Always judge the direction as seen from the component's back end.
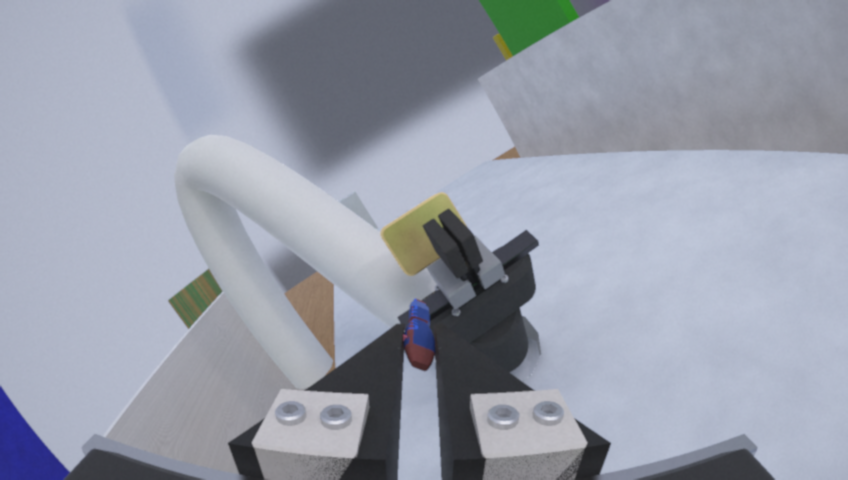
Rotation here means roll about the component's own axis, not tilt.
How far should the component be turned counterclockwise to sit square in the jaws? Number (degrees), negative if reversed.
24
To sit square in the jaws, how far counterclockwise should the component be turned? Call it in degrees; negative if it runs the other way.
24
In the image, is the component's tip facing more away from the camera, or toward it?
Away
